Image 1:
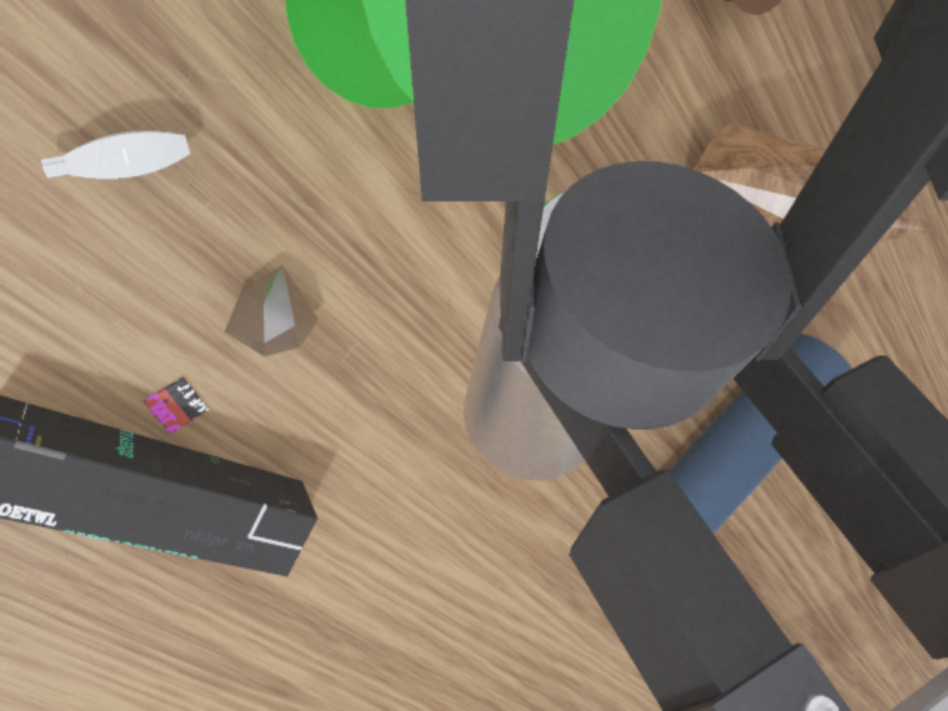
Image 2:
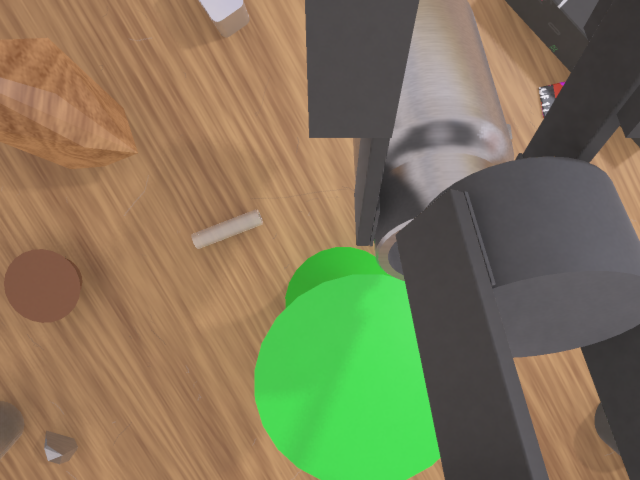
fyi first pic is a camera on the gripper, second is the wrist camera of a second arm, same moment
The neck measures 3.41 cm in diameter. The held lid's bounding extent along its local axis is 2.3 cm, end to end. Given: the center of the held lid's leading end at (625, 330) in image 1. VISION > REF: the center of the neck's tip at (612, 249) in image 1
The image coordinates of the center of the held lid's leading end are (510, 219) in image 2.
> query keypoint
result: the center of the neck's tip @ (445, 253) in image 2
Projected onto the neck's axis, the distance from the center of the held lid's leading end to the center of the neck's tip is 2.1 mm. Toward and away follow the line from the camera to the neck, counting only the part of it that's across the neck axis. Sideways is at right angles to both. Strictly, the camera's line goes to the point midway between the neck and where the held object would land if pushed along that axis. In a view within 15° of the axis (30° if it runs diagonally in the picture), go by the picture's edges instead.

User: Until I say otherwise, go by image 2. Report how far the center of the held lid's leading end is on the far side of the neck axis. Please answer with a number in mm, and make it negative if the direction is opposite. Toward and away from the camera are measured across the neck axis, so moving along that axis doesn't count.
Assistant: -12.8
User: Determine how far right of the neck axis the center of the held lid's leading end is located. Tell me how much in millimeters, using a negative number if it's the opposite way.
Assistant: +15.0
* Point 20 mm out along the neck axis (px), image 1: (646, 181)
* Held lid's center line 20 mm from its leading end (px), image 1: (661, 269)
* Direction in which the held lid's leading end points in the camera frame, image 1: [-0.10, 0.45, 0.89]
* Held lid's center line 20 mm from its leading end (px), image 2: (536, 306)
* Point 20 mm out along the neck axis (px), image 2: (458, 331)
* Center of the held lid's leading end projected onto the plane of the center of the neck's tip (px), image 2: (508, 211)
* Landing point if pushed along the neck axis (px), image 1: (621, 336)
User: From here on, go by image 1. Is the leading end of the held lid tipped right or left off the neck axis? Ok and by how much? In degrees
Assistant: Right, 1°
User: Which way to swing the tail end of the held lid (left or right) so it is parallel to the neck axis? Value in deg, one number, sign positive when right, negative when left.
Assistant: +1
